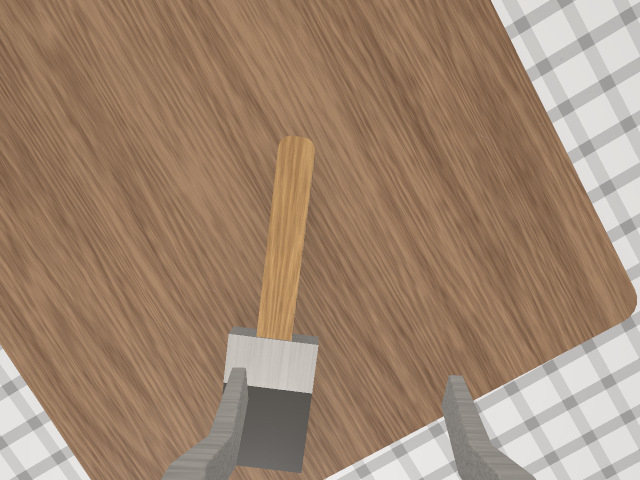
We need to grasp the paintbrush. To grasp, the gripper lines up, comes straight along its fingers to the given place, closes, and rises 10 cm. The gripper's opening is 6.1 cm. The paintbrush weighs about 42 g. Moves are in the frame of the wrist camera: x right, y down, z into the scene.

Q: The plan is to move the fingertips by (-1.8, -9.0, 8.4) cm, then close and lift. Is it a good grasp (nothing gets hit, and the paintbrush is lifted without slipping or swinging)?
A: Yes
